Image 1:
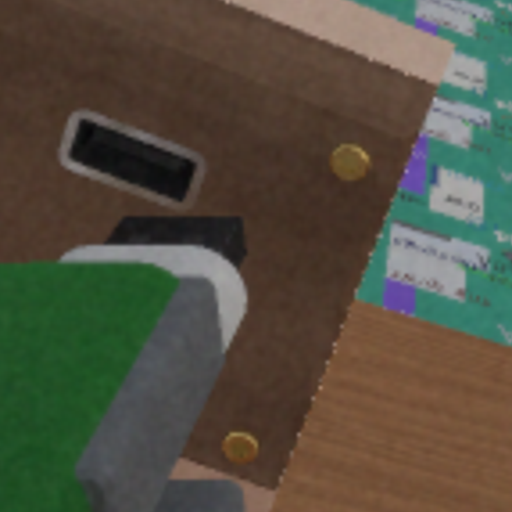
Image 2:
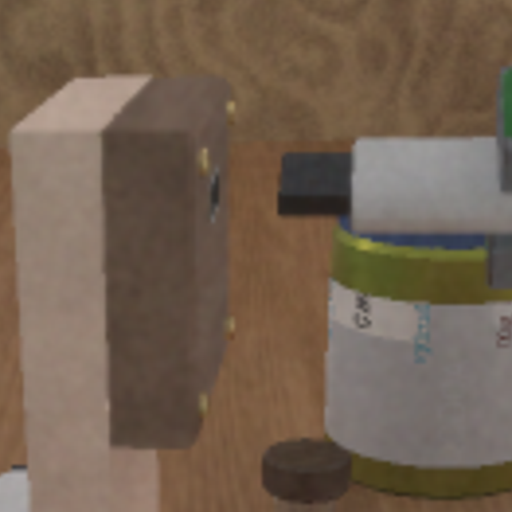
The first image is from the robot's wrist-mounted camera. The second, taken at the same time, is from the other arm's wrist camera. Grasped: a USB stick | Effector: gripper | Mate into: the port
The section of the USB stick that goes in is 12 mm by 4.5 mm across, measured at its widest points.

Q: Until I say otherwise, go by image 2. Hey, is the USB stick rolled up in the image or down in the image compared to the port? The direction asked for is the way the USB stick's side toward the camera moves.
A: Down
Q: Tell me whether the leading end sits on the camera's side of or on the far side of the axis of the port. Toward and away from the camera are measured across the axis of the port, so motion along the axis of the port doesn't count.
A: Far side
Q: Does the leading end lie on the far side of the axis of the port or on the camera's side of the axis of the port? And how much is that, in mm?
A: 9 mm to the far side
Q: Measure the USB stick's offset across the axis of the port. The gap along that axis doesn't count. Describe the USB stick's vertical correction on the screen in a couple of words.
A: Move it down
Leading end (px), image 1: (185, 234)
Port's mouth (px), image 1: (132, 160)
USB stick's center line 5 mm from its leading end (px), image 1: (171, 257)
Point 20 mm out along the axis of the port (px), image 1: (66, 246)
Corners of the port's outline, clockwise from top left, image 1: (80, 116), (197, 162), (183, 203), (67, 159)
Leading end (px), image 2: (280, 184)
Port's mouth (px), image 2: (214, 194)
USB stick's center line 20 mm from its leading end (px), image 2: (401, 184)
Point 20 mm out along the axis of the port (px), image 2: (337, 195)
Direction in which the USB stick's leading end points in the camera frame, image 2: [-0.98, -0.05, 0.17]
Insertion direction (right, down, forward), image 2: [-0.98, -0.05, 0.17]
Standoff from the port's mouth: 10 mm
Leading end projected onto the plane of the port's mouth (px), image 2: (219, 184)
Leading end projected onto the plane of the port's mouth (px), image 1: (212, 192)
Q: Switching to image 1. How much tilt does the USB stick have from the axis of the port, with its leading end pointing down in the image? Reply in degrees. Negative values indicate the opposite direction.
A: 0
